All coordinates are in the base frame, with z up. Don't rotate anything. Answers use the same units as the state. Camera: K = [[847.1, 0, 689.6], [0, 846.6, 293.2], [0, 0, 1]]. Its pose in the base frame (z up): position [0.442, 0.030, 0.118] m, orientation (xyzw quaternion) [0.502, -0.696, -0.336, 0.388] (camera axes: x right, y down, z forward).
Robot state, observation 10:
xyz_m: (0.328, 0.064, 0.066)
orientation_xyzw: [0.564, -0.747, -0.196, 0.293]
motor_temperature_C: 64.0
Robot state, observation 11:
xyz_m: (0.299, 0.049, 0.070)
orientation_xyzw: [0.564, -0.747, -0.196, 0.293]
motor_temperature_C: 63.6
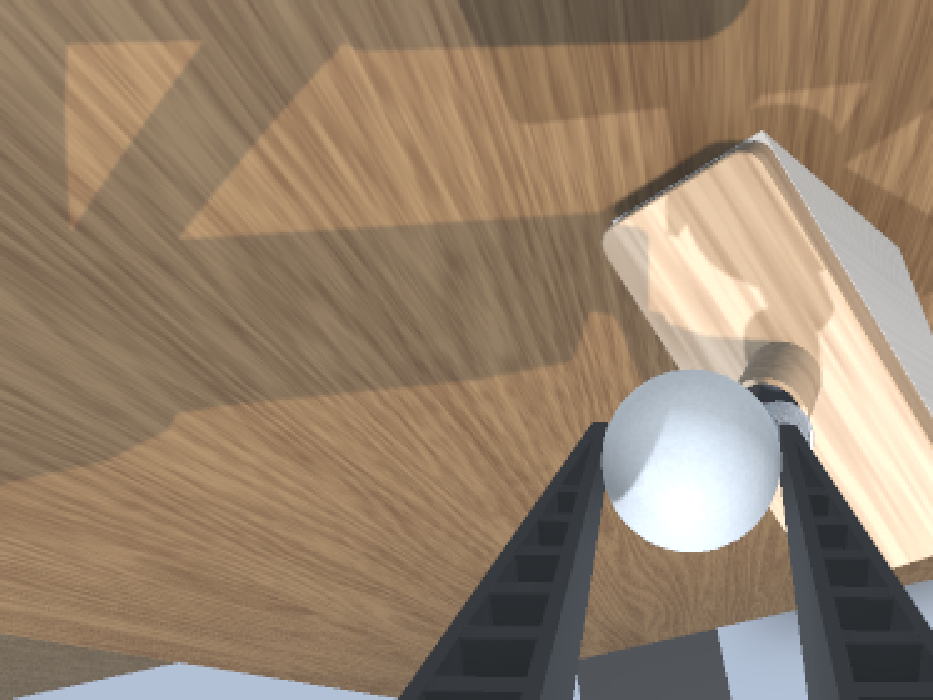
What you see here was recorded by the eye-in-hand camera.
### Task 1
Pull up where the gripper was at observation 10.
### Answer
(0.328, 0.064, 0.066)
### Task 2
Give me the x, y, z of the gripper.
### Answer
(0.299, 0.049, 0.070)
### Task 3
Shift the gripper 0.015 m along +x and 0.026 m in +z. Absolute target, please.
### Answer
(0.314, 0.049, 0.096)
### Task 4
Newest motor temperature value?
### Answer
63.6 C
